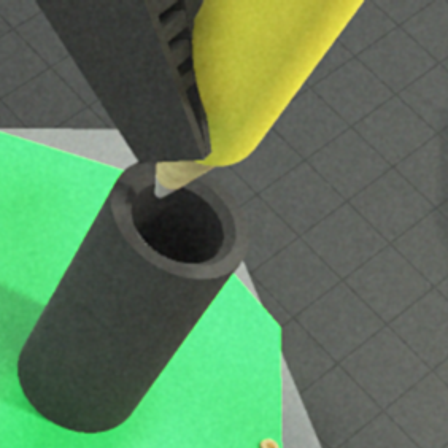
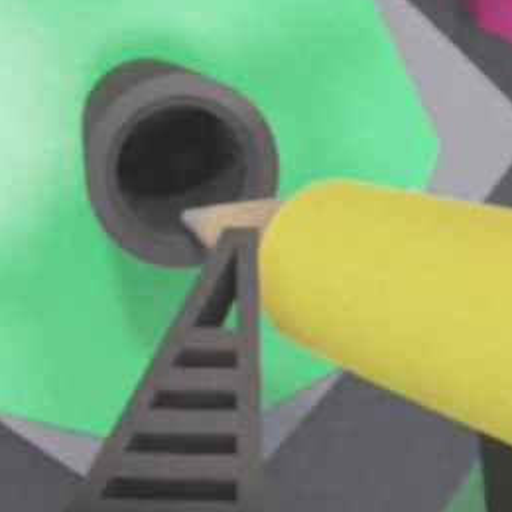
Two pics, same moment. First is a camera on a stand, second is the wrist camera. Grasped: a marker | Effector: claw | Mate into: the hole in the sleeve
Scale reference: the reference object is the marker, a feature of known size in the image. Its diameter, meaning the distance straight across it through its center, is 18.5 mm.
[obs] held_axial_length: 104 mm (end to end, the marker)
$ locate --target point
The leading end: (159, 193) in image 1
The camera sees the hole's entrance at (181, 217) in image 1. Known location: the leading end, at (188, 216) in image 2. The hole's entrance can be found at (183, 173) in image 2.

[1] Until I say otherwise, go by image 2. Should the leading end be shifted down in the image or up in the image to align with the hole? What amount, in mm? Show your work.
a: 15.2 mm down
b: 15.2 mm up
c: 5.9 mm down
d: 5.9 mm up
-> Leading end at (188, 216), hole at (183, 173)
Gap along the axis ≈ 2.1 mm
Pushed straight in, it lands at (186, 213)
Its miss has a component of 40.5 px down in the image
Scale that way ≈ 6.92 px/mm
Offset = 40.5 / 6.92 = 5.9 mm
=> d
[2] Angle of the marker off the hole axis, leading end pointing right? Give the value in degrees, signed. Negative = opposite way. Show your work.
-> Leading end at (188, 216)
50 mm back along its center line: (429, 296)
If it were straight, that would be at (267, 345)
The difference has a component of 172.0 px right
At about 10.82 px/mm, that's 172.0 / 10.82 = 15.9 mm
Its tail end leans asin(15.9 / 50) = 19° that way, so its leading end points left
=> -19
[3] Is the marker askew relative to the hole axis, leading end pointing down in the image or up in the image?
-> Down
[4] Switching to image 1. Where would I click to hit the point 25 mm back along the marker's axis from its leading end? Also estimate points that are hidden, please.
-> (194, 137)
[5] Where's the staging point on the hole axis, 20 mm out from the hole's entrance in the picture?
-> (224, 150)
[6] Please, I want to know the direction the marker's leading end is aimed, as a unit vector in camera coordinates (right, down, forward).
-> [-0.35, 0.26, 0.90]
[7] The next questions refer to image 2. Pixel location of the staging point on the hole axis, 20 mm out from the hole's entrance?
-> (205, 201)
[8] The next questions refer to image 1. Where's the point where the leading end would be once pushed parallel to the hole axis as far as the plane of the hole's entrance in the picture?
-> (155, 199)
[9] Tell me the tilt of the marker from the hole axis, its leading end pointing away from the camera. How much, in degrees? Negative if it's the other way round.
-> 19
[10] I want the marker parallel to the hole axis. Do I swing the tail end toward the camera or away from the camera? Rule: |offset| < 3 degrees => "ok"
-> Away
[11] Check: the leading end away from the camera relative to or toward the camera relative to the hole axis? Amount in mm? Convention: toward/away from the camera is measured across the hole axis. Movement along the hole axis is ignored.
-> Away, 0.3 mm
